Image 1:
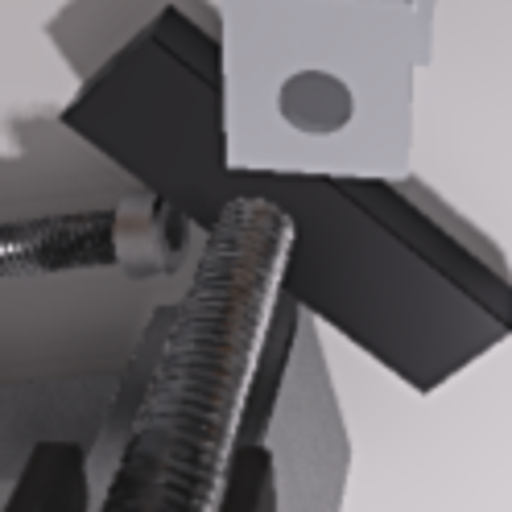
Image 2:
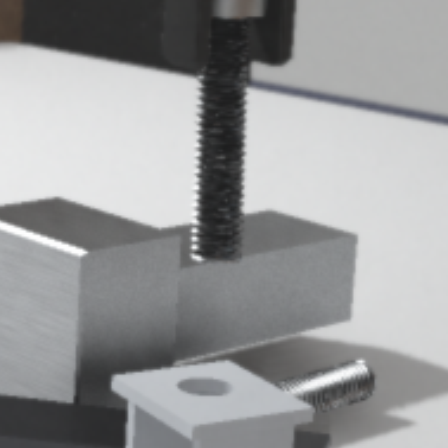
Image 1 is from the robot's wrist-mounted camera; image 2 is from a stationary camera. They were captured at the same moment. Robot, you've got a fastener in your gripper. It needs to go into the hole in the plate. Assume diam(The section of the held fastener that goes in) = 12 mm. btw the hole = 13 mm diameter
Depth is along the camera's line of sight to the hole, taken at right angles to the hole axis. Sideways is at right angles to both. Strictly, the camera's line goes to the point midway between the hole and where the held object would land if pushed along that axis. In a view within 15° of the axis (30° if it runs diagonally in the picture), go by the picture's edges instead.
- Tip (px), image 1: (255, 227)
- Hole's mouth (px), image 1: (315, 103)
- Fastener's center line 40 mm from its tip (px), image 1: (176, 451)
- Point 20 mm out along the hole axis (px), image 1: (290, 172)
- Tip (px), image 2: (216, 258)
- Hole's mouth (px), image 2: (205, 386)
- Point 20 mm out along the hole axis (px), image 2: (210, 302)
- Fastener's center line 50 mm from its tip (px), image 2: (224, 38)
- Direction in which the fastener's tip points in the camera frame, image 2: [-0.03, 0.98, 0.18]
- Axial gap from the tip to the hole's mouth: 29 mm
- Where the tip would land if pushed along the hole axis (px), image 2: (208, 379)
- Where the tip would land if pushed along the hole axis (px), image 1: (295, 121)

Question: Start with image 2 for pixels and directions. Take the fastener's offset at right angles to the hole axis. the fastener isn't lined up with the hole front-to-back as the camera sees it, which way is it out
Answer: back, away from the camera

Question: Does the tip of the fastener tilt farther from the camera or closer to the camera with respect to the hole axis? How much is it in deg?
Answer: Closer, 2°

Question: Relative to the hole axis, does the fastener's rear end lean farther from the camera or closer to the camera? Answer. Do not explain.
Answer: Farther

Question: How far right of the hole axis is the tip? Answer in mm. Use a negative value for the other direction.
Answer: 1
